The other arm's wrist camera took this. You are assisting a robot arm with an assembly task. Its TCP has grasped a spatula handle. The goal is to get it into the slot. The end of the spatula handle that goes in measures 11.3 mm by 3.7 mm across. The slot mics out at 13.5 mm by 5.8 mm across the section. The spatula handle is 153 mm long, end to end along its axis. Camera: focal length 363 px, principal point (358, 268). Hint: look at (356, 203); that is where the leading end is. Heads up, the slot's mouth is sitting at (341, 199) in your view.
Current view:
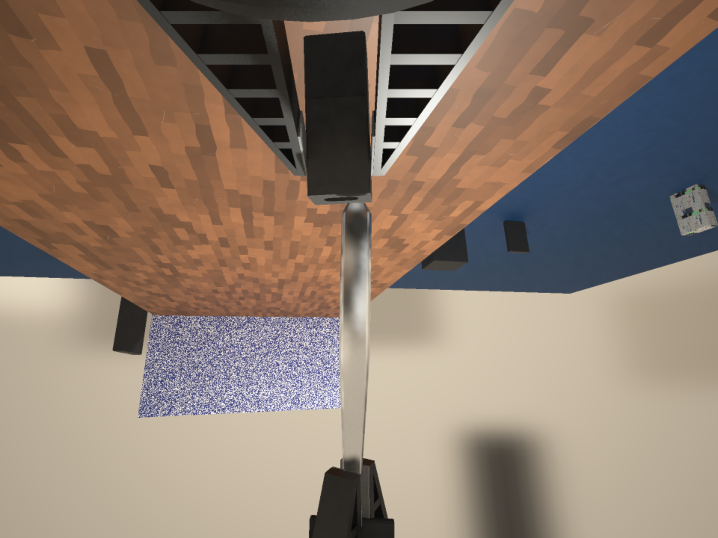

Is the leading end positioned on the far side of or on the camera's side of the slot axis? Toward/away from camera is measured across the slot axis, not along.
Camera's side
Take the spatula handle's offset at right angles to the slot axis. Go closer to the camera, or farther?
Farther.
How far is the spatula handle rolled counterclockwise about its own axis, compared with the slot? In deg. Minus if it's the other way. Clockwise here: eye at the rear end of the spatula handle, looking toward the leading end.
-2
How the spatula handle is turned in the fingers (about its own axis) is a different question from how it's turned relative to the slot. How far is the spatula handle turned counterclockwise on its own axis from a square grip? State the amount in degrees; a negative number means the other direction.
-25
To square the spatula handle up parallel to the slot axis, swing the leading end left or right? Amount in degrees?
3° left
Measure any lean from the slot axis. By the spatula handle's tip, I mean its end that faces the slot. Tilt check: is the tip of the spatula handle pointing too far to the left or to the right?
right
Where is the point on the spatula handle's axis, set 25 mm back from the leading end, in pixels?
(355, 270)
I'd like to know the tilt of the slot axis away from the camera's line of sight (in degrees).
76
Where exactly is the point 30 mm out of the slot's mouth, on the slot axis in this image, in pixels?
(343, 276)
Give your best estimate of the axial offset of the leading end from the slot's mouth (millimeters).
2.8
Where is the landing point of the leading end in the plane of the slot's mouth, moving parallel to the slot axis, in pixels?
(356, 196)
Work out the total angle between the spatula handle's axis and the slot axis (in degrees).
3
